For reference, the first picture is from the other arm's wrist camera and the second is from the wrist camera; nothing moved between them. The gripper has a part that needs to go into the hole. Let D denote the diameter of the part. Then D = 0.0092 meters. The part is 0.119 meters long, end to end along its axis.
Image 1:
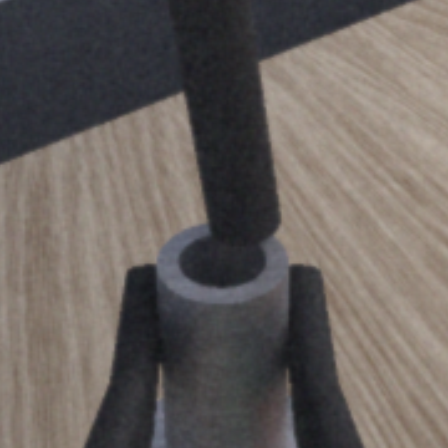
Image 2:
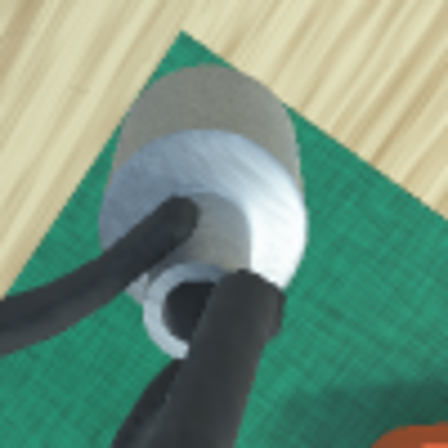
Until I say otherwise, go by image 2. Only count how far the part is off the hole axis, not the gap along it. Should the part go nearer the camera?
No
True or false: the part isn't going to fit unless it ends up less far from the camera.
False
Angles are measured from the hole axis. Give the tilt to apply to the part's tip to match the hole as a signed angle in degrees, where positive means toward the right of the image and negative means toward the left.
-7°
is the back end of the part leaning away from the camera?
no
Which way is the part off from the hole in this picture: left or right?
right
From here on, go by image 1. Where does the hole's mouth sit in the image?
(222,259)
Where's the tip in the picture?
(245,222)
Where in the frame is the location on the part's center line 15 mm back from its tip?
(228,118)
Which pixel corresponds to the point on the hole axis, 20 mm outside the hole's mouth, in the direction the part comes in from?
(219,105)
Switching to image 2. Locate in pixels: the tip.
(244,300)
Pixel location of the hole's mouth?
(197,312)
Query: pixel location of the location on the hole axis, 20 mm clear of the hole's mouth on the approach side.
(193,373)
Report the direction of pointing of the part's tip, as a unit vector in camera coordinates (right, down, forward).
[0.22, -0.32, 0.92]
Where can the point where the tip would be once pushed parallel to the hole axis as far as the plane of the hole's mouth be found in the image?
(243,297)
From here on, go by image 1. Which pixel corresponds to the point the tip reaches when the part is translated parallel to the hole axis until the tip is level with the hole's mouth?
(245,227)
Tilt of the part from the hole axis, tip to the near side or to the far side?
far side
